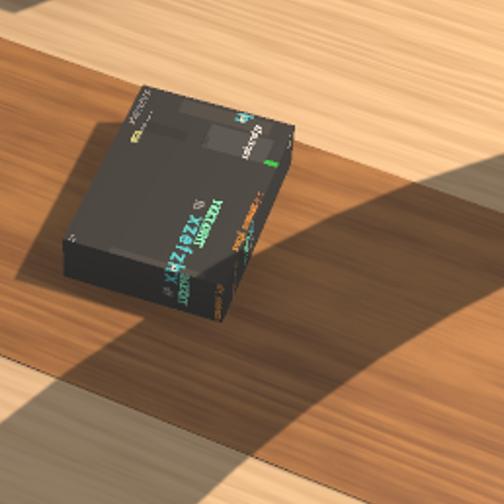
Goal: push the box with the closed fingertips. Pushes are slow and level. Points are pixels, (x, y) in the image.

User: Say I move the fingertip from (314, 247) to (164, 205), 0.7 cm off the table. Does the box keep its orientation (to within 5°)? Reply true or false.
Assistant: true

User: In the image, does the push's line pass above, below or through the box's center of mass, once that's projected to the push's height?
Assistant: Through it

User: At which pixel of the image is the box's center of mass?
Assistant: (181, 199)
